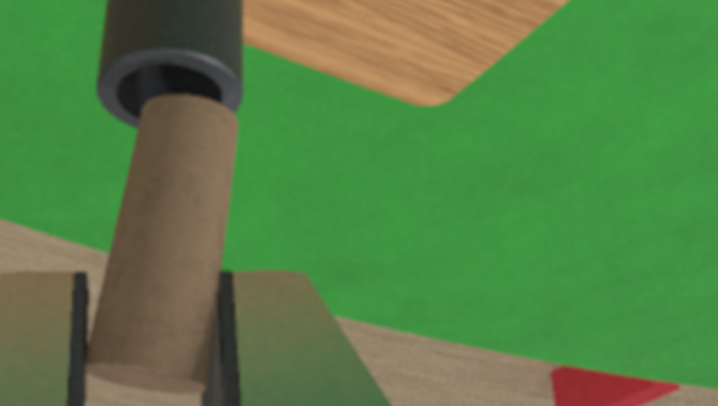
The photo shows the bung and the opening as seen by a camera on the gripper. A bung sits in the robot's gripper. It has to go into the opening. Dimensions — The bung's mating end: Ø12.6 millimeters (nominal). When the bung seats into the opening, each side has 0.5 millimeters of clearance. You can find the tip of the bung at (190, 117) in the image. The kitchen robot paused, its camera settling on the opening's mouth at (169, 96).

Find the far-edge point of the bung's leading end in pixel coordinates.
(189, 137)
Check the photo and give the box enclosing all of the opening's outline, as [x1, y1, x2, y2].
[115, 64, 222, 125]
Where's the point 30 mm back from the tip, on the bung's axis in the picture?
(148, 357)
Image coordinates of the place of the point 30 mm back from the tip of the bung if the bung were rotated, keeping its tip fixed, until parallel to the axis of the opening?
(179, 349)
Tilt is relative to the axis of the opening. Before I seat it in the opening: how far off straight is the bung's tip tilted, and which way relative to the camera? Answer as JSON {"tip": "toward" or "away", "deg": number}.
{"tip": "toward", "deg": 8}
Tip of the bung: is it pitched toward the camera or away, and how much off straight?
Toward, 8°
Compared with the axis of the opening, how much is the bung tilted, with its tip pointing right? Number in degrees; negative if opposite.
6
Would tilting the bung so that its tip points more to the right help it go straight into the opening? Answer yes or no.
no
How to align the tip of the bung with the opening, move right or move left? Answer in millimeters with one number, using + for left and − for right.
2.7
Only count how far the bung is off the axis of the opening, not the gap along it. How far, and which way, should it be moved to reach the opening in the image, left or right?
2.7 mm left
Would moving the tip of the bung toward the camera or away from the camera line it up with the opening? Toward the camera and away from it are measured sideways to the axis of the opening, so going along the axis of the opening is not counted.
Away
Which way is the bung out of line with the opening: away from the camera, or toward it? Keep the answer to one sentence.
It is out of line toward the camera.
